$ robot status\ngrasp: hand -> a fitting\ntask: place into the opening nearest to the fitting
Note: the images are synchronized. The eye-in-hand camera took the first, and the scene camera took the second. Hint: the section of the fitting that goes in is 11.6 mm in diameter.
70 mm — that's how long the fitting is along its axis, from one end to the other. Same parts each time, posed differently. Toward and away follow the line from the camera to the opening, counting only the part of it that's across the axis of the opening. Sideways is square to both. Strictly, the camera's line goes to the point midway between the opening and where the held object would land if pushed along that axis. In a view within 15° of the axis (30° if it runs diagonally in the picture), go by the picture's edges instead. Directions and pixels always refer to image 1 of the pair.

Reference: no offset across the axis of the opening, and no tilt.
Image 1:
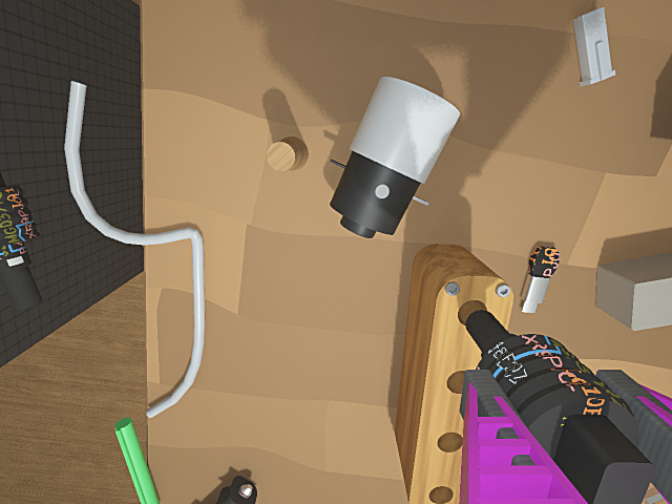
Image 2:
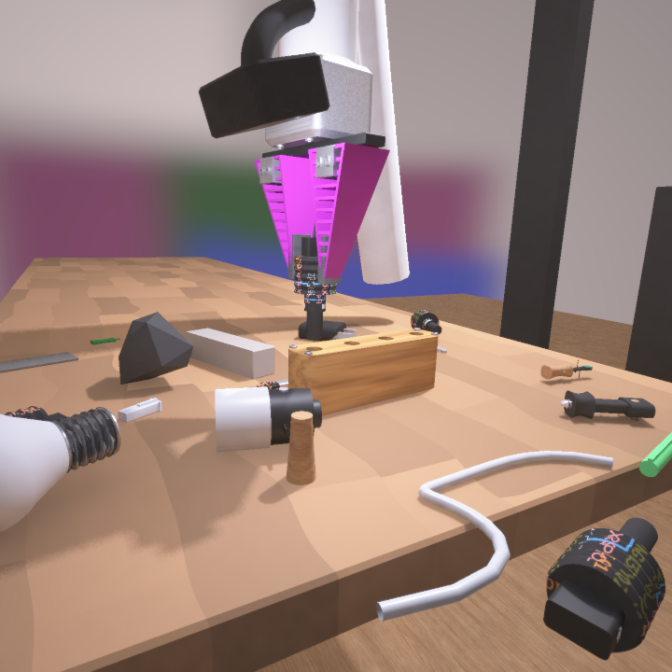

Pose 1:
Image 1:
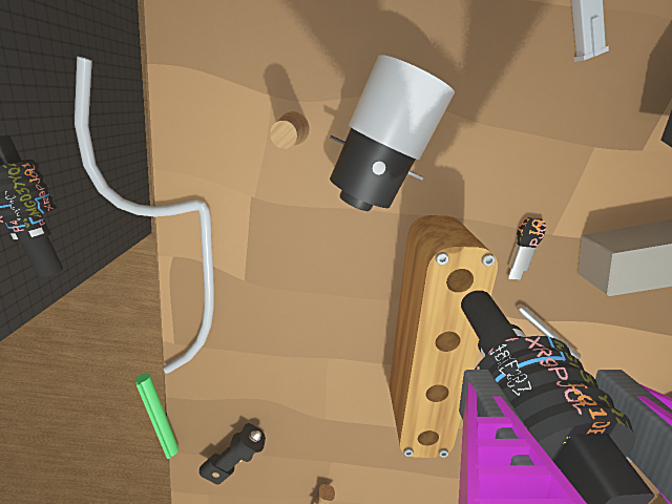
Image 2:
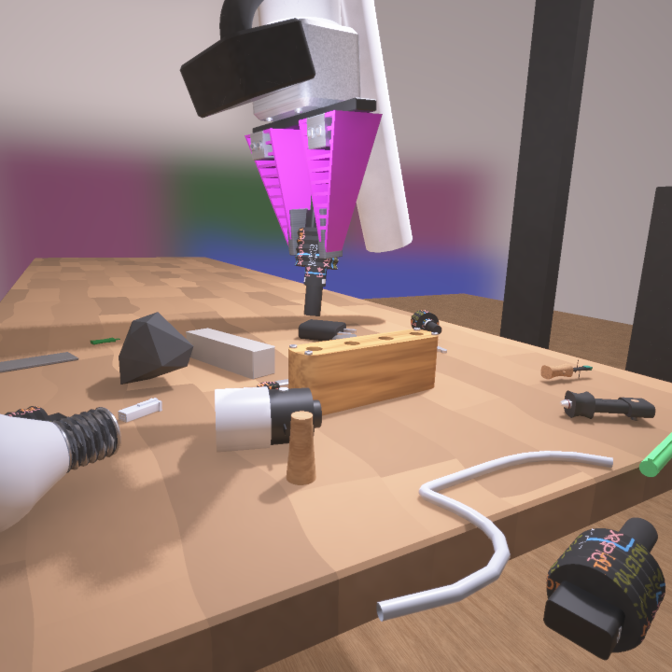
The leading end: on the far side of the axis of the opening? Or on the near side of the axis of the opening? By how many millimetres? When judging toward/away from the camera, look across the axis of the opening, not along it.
5.4 mm to the near side
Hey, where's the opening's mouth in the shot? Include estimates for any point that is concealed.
[460, 280]
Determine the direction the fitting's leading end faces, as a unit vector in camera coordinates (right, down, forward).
[-0.07, -0.52, 0.85]
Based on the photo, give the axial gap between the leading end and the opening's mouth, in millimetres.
24.9

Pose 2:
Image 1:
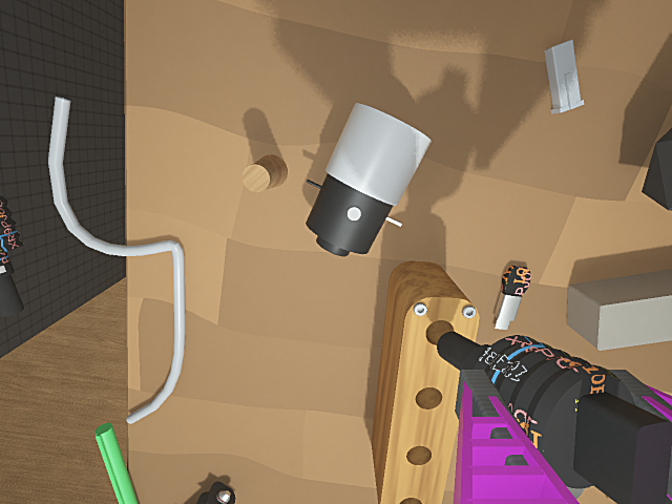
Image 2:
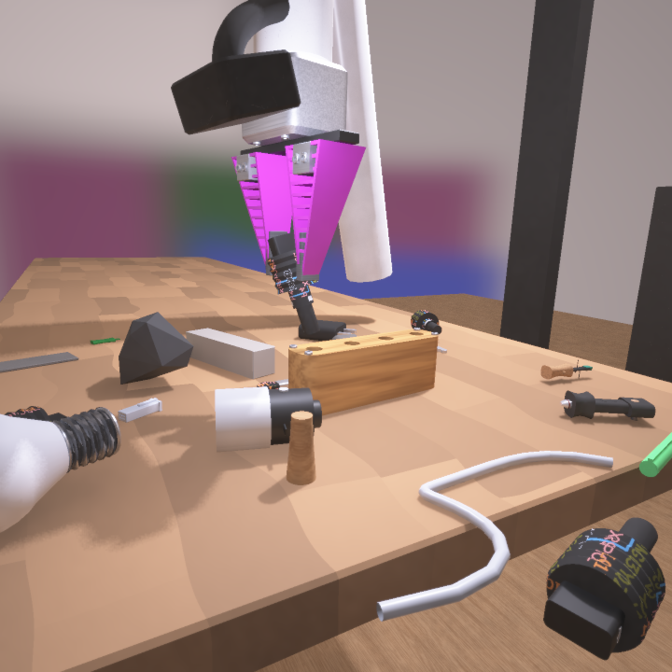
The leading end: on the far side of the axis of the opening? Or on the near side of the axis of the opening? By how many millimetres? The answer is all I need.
1.3 mm to the near side
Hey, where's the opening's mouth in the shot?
[439, 333]
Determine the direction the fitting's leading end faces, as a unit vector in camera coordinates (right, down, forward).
[-0.25, -0.09, 0.96]
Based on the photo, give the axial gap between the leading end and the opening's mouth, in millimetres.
11.7

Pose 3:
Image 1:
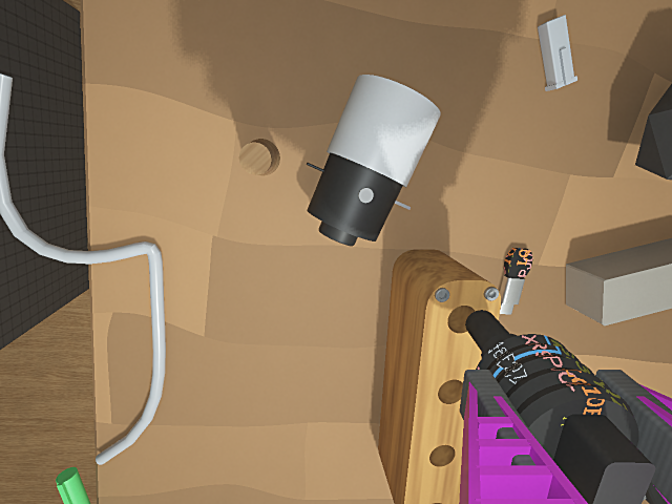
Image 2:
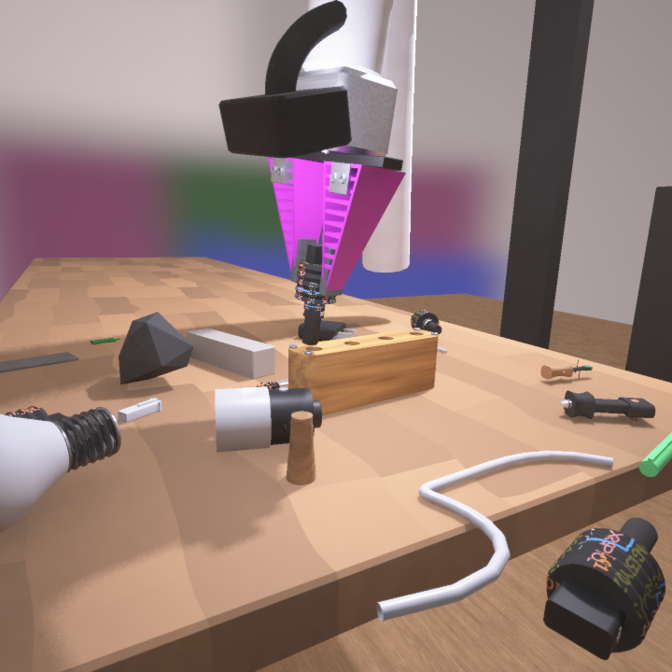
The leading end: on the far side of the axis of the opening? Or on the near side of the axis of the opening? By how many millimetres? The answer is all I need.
4.3 mm to the far side
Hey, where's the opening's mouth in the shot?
[462, 319]
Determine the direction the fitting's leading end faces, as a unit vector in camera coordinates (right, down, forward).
[0.00, -0.31, 0.95]
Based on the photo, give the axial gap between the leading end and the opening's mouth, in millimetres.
3.1
